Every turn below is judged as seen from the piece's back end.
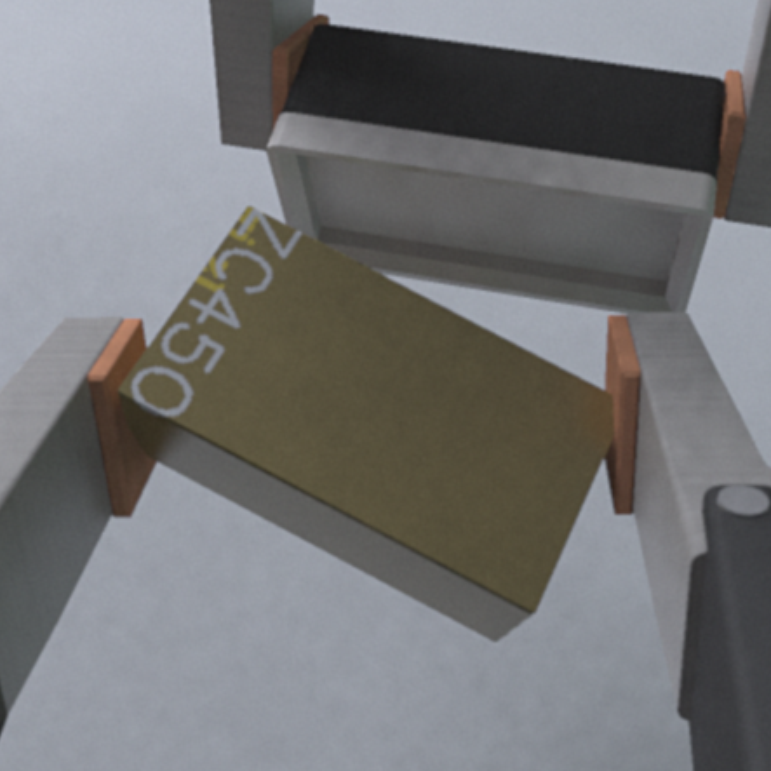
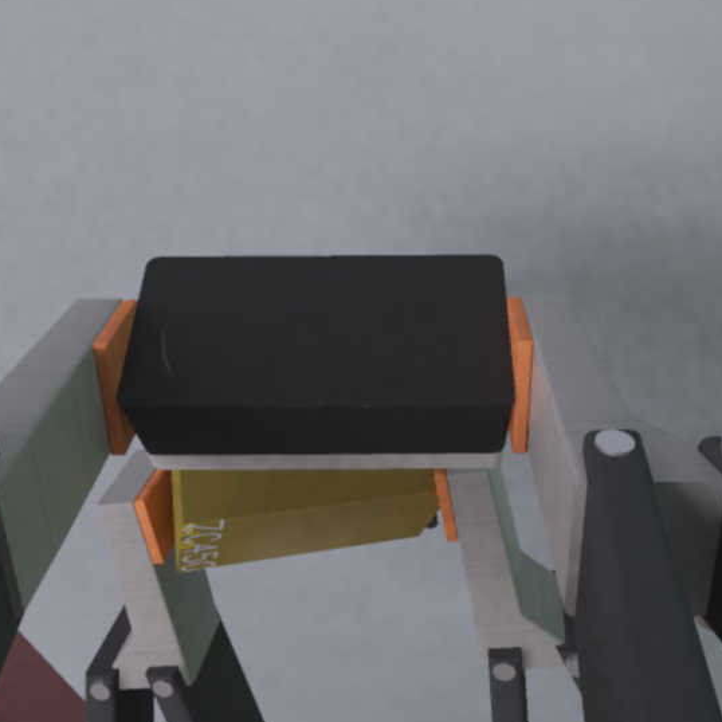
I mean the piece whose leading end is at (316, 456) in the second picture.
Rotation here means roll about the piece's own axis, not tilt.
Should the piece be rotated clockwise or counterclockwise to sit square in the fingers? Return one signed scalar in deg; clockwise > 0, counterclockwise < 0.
-12
